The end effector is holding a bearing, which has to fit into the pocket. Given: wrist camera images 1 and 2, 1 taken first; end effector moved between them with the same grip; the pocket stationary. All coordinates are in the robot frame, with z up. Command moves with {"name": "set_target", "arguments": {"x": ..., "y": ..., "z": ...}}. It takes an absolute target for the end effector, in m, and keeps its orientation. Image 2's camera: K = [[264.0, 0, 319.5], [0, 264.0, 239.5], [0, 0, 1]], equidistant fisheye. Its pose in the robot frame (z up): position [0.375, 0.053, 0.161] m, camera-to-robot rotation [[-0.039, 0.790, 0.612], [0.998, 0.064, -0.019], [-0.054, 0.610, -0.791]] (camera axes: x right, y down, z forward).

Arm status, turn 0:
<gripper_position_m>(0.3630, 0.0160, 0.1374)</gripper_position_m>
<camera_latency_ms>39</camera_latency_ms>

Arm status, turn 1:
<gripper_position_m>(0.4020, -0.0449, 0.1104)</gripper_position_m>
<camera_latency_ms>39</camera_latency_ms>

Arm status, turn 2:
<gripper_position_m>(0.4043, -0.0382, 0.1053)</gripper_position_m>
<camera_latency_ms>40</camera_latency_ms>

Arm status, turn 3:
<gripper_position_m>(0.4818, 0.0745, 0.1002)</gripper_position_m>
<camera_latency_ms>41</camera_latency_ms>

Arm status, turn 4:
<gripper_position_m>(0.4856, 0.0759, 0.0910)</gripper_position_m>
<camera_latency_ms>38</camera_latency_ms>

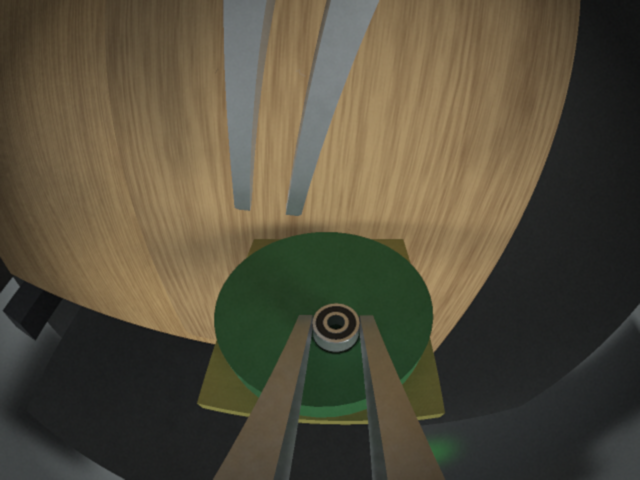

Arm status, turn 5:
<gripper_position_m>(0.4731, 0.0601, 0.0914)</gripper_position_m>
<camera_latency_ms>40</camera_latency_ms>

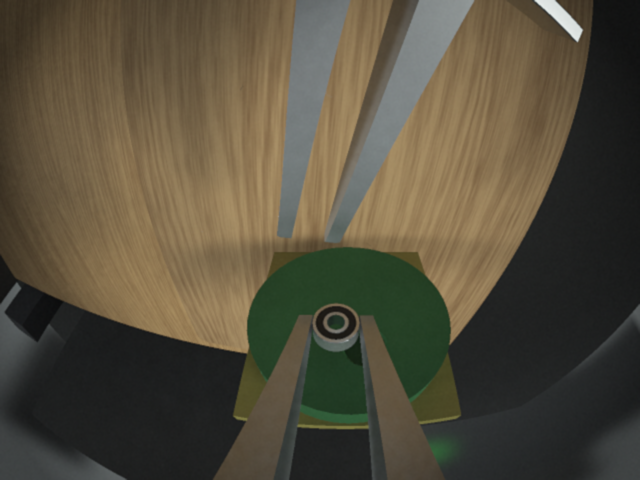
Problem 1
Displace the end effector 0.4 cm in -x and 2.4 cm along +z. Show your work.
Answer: Now at (0.4731, 0.0601, 0.0914)
Move by (-0.0040, 0.0000, 0.0240)
x: 0.4731 - 0.0040 = 0.4691
y: 0.0601 + 0.0000 = 0.0601
z: 0.0914 + 0.0240 = 0.1154
=> {"name": "set_target", "arguments": {"x": 0.4691, "y": 0.0601, "z": 0.1154}}
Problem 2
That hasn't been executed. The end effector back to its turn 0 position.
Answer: {"name": "set_target", "arguments": {"x": 0.3630, "y": 0.0160, "z": 0.1374}}
